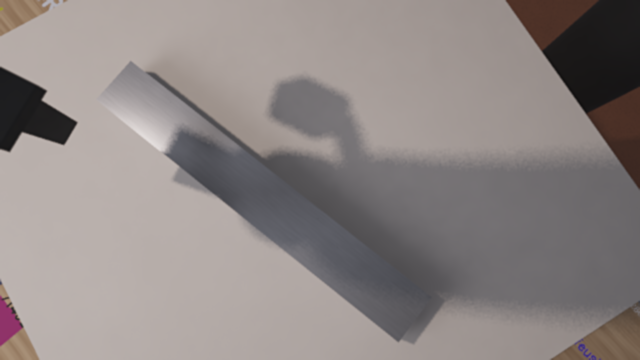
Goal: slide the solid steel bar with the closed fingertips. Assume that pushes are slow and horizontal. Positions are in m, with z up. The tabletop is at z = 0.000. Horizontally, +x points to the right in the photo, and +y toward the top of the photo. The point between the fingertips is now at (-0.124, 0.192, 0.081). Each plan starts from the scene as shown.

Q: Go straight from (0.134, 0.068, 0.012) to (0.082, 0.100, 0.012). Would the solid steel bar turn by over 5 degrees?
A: No

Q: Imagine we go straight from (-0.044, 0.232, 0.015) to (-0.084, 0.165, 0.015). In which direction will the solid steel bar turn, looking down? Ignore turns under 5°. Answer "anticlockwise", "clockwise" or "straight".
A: anticlockwise

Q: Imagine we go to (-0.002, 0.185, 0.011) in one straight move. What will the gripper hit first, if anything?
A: The solid steel bar

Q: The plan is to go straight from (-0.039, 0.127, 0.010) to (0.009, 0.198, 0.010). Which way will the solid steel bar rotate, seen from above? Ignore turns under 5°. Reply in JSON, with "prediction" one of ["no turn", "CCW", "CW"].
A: {"prediction": "CCW"}

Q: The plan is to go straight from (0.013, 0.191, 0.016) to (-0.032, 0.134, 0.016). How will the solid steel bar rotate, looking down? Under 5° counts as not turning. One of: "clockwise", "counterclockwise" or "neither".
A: clockwise

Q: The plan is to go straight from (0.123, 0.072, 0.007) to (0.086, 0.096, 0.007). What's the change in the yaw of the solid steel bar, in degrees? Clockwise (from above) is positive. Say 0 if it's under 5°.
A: 0
